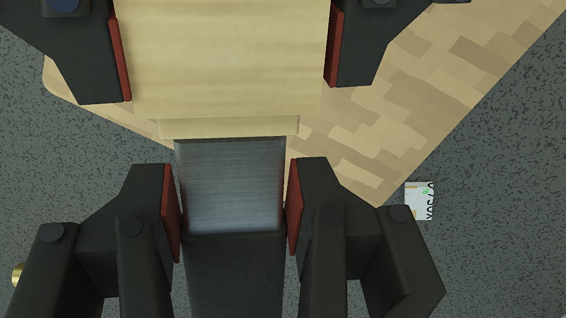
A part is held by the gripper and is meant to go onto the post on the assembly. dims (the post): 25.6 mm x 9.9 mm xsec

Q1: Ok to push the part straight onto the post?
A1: Yes. It's lined up and straight, so slide it straight on.

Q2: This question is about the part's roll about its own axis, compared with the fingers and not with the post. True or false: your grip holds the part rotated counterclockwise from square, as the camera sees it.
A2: False

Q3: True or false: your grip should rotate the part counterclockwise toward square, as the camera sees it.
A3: True
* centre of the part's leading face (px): (229, 121)
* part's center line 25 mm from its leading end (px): (225, 11)
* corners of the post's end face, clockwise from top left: (175, 120), (282, 117), (287, 140), (172, 144)
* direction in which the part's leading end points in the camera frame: [-0.04, 0.81, 0.59]
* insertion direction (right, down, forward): [-0.04, 0.80, 0.59]
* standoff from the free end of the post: 2 mm
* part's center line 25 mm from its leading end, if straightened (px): (225, 11)
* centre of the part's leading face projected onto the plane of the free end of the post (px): (230, 129)
